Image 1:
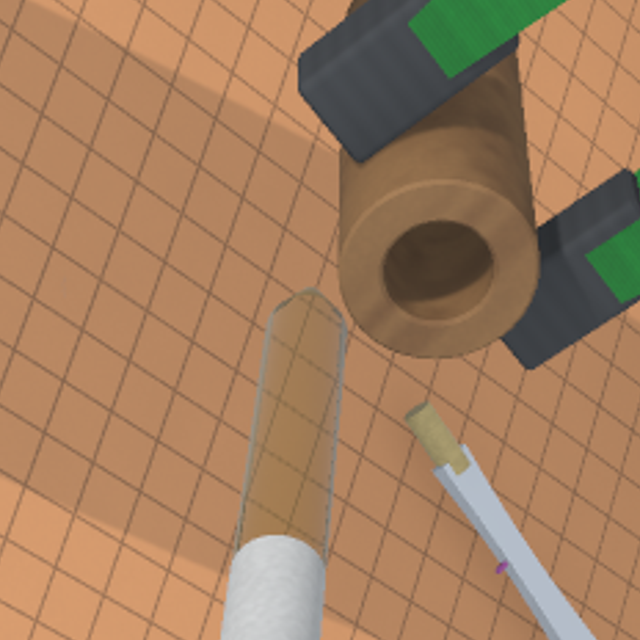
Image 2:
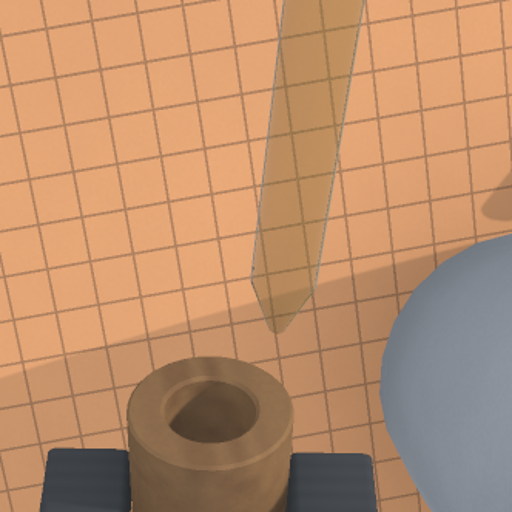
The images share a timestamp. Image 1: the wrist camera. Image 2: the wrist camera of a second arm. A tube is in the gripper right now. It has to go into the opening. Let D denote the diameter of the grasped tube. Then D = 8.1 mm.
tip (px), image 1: (310, 295)
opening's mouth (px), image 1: (438, 274)
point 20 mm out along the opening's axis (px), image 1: (443, 384)
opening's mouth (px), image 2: (210, 408)
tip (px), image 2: (276, 328)
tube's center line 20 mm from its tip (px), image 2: (296, 188)
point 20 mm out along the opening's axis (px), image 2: (211, 273)
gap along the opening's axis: 4.4 mm
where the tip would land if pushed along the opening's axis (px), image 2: (274, 355)
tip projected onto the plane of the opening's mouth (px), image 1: (311, 272)
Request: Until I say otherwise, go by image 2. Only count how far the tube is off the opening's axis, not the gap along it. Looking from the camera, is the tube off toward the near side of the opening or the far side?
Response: Far side
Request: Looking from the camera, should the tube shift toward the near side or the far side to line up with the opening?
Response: Near side
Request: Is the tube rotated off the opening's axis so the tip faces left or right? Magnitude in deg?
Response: 4 degrees left
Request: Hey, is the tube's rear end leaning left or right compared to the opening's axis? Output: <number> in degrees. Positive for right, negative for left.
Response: +4
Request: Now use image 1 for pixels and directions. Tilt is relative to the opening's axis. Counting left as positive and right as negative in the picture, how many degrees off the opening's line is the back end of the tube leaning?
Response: 2°
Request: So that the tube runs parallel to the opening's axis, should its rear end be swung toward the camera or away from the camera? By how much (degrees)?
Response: 3 degrees away
